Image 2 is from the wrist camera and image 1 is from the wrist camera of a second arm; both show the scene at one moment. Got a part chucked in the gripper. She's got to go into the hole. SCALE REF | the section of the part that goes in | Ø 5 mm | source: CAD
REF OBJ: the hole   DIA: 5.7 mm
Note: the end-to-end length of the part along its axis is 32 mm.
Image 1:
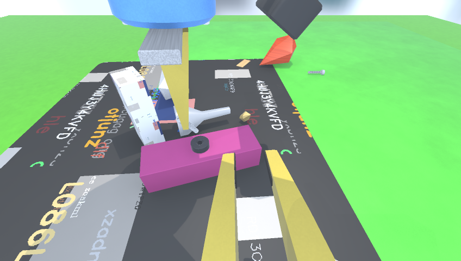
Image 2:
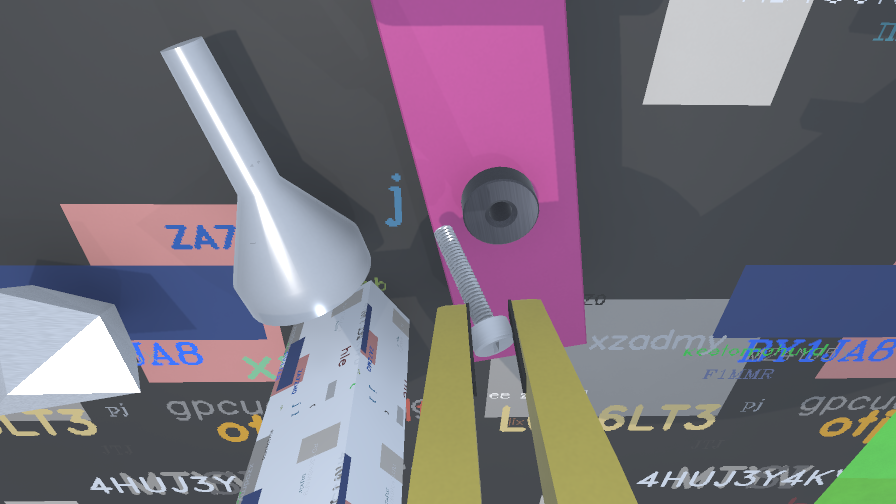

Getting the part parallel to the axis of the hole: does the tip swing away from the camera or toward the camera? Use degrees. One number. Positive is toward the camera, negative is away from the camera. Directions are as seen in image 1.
18

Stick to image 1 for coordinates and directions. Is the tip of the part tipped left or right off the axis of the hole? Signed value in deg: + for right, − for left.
24

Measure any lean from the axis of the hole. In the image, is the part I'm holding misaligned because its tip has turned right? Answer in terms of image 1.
Yes

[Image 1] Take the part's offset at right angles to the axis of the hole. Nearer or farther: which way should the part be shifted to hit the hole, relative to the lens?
Nearer
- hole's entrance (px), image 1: [199, 141]
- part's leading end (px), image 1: [196, 131]
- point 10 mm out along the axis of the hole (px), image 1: [198, 134]
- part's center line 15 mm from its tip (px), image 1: [189, 125]
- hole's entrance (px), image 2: [501, 214]
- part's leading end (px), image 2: [442, 231]
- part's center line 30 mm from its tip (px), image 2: [492, 338]
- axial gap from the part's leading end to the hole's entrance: 1.9 mm
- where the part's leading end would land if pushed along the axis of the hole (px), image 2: [442, 227]
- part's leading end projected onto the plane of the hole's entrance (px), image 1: [196, 132]
